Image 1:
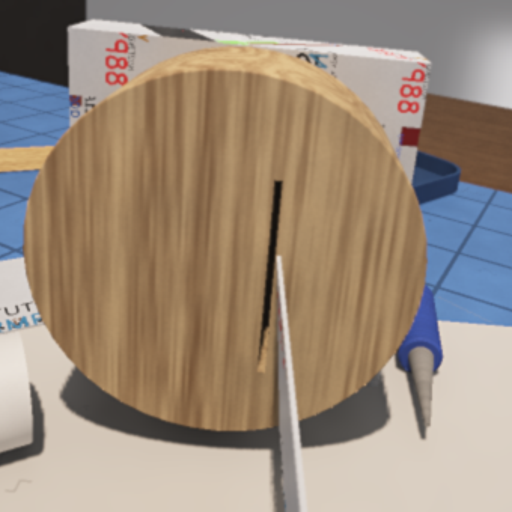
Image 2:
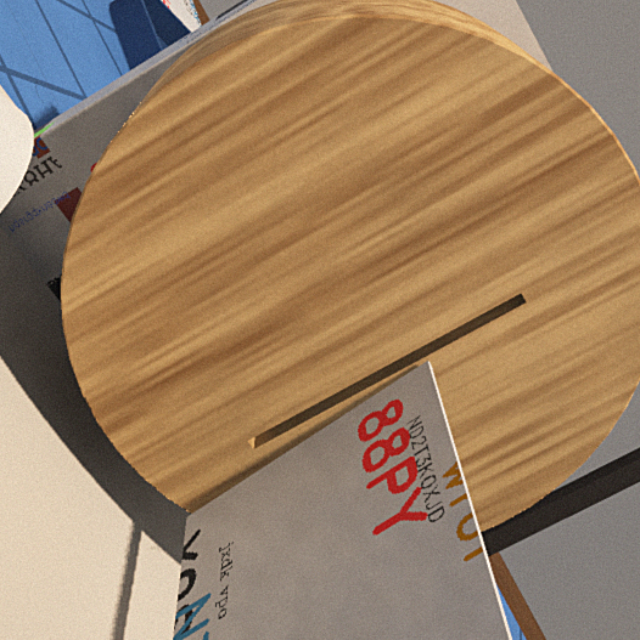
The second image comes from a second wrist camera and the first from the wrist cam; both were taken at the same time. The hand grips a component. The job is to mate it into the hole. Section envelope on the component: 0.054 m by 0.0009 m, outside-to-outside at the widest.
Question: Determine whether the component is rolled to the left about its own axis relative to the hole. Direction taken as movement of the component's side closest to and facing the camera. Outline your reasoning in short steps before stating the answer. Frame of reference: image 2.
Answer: Across its tip, its midline runs from (194, 514) to (422, 365)
Matched to the hole, that would run from (185, 505) to (430, 375)
So it's rolled about 6° to the left
Answer: yes

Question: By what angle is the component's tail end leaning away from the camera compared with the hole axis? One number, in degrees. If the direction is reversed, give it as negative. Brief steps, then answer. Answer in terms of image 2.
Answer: If it were straight, the component would be seen about 35° from end-on
It's seen about 39° from end-on
Its tail end leans 39 - 35 = 4° further from the camera, so its tip points nearer to the camera
Answer: 4

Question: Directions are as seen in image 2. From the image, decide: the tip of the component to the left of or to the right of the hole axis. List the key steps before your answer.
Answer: Tip at (305, 442), hole at (383, 373)
Gap along the axis ≈ 0.5 mm
Pushed straight in, it lands at (305, 440)
Its miss has a component of 83.3 px to the left
Scale that way ≈ 5.65 px/mm
Offset = 83.3 / 5.65 = 14.7 mm
Answer: left

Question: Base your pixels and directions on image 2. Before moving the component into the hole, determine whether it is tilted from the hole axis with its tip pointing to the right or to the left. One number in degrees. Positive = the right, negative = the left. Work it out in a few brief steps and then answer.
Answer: Tip at (305, 442)
30 mm back along its center line: (312, 572)
If it were straight, that would be at (304, 561)
The difference has a component of 7.0 px to the right
At about 6.78 px/mm, that's 7.0 / 6.78 = 1.0 mm
Its tail end leans asin(1.0 / 30) = 2° that way, so its tip points to the left
Answer: -2

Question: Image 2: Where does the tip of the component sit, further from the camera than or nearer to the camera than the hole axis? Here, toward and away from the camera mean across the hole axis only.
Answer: further

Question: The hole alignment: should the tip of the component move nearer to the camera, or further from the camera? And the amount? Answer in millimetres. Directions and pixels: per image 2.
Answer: nearer, 12.6 mm

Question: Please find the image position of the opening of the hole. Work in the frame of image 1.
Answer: (269, 281)

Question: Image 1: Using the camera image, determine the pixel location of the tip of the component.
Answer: (279, 346)

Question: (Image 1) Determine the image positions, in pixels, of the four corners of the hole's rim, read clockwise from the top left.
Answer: (274, 181), (282, 182), (264, 371), (257, 370)

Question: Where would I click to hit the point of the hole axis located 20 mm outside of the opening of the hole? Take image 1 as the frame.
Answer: (264, 326)

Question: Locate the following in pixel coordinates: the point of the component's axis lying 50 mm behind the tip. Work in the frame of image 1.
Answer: (292, 509)

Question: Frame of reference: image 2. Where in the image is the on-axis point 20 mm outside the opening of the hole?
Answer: (394, 440)

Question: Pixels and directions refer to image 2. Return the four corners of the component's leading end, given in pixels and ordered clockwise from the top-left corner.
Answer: (192, 512), (421, 364), (423, 367), (195, 515)

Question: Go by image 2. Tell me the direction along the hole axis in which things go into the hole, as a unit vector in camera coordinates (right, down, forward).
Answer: [-0.03, -0.33, 0.94]

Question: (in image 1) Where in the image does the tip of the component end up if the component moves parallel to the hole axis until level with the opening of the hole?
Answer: (280, 345)

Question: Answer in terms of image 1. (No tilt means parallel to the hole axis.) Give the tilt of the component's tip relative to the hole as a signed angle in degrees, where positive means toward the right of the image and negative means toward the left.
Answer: -5°

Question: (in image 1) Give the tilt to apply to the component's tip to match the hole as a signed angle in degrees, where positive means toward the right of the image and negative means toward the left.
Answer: +5°
